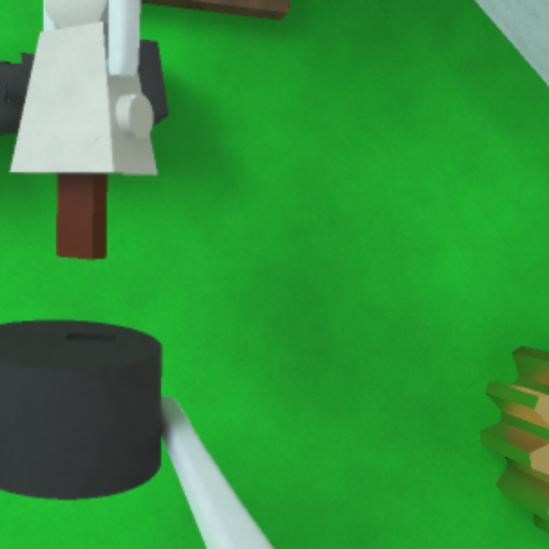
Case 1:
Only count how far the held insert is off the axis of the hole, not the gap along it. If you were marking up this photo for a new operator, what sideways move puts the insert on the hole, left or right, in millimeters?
Right, 2.1 mm
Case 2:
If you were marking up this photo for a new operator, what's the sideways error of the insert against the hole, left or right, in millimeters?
Left, 2.1 mm
